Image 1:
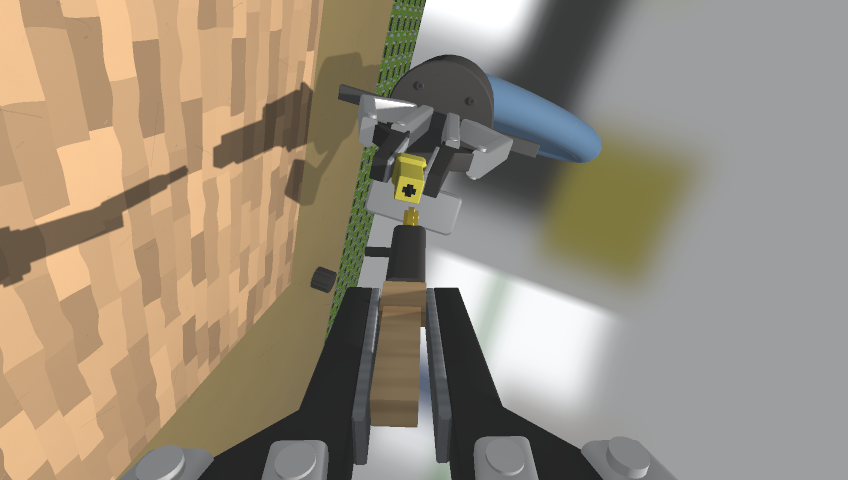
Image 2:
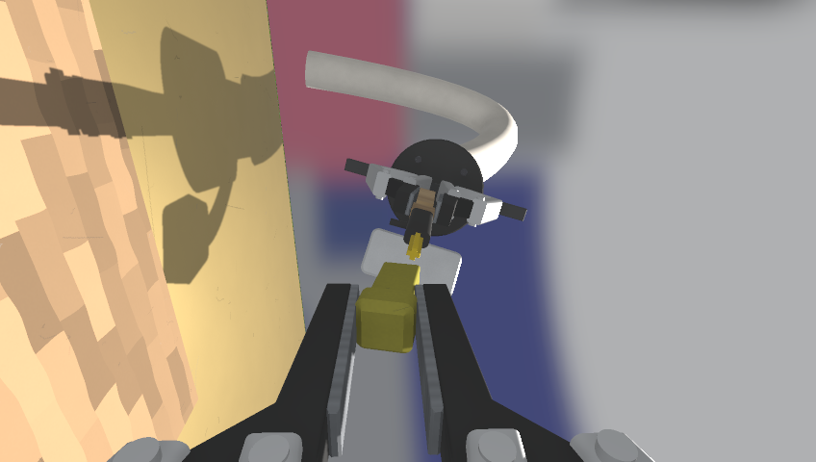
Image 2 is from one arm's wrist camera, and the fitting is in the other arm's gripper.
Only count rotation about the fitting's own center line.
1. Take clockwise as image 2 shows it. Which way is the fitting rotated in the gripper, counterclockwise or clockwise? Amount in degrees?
0°
